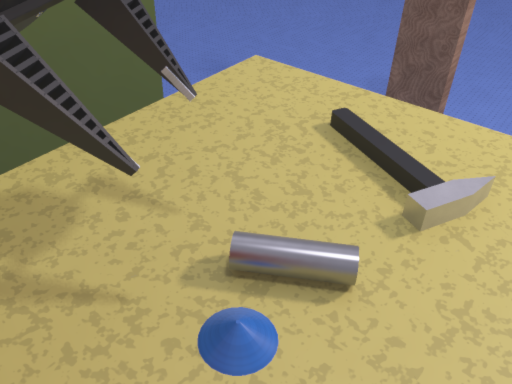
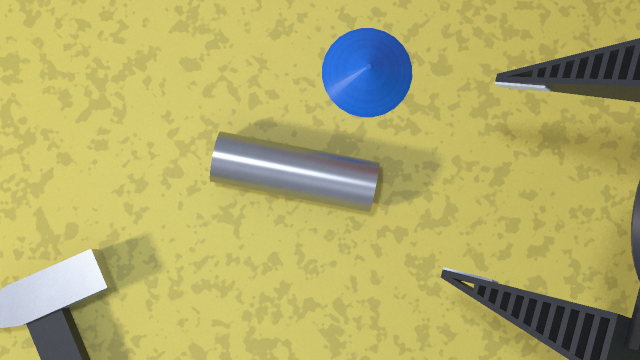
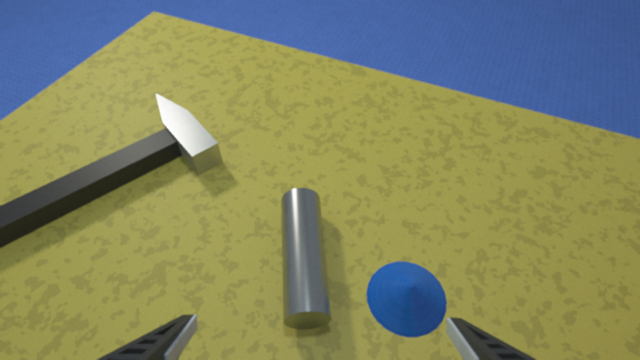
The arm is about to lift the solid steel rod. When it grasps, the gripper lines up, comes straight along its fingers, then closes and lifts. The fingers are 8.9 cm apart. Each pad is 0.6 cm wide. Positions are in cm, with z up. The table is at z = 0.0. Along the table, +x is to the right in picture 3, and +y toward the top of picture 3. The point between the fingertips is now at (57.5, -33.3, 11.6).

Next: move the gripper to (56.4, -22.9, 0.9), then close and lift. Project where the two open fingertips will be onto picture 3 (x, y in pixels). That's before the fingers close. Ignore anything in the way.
(243, 235) and (367, 236)

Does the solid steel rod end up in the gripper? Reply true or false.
true

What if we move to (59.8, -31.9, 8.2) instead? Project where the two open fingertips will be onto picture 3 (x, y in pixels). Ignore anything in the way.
(272, 320) and (473, 322)

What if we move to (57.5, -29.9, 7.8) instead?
(228, 283) and (413, 285)

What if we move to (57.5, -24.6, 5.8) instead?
(247, 214) and (394, 215)

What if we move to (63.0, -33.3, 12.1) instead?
(351, 317) and (606, 320)

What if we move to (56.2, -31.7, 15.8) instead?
(134, 220) and (426, 224)

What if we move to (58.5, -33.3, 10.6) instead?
(230, 331) and (466, 334)
